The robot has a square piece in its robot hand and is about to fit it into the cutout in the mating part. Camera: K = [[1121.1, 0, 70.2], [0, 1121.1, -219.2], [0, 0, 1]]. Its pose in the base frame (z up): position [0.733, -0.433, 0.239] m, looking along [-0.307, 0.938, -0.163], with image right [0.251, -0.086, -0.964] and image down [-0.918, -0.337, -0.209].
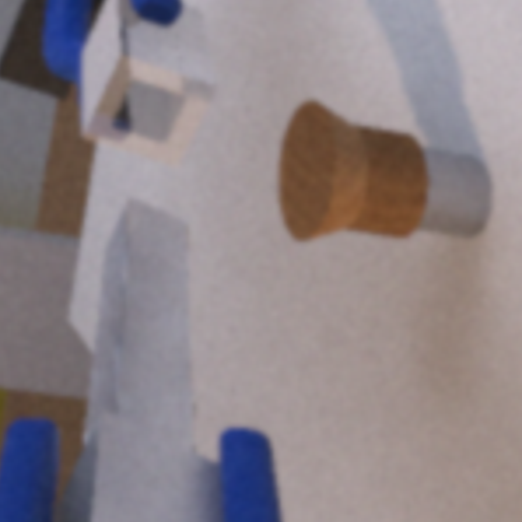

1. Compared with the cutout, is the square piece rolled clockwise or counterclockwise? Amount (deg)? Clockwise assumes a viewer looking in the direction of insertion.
1° clockwise
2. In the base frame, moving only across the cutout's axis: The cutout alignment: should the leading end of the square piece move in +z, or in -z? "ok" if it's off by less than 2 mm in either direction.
ok
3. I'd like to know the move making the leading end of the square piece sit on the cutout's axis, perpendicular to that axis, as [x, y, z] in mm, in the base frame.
[5.0, -0.1, -0.8]
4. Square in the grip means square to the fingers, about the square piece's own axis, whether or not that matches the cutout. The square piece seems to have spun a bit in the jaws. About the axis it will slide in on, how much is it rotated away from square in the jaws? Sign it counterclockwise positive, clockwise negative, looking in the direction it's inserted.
-24°
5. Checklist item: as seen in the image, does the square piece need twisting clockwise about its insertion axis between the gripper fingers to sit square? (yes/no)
No
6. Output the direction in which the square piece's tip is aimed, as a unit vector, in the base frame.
[-0.21, 0.95, -0.23]
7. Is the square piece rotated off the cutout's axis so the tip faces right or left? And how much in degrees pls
3° right
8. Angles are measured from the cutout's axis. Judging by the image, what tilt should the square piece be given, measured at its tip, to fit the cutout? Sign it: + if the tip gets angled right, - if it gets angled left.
-3°
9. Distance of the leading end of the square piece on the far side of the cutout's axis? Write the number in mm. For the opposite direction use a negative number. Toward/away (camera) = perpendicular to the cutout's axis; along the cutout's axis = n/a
4.4
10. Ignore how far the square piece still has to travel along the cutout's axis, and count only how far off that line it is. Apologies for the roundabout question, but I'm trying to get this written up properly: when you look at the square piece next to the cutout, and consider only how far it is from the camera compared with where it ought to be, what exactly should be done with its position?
Move it closer to the camera
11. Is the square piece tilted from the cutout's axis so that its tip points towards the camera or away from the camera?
Away
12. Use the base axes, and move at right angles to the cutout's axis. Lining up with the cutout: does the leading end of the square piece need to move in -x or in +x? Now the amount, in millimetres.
5.0 mm +x
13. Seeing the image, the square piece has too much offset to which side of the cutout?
The left
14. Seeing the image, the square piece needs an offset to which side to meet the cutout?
The right
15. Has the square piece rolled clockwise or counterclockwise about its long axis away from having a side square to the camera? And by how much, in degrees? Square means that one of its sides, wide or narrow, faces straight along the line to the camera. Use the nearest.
21° clockwise
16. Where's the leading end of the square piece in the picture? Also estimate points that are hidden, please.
[145, 237]
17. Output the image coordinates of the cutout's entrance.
[149, 112]
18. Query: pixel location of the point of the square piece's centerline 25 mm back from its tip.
[142, 334]
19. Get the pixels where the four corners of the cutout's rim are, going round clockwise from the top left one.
[133, 79], [188, 97], [165, 144], [111, 126]
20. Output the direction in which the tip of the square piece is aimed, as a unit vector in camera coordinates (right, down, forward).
[0.08, -0.08, 0.99]
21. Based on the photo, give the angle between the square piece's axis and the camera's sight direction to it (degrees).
26
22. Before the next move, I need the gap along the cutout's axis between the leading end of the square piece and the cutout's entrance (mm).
23.8
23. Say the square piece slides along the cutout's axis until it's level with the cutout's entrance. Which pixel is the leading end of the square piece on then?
[136, 136]
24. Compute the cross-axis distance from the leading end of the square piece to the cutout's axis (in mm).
5.1
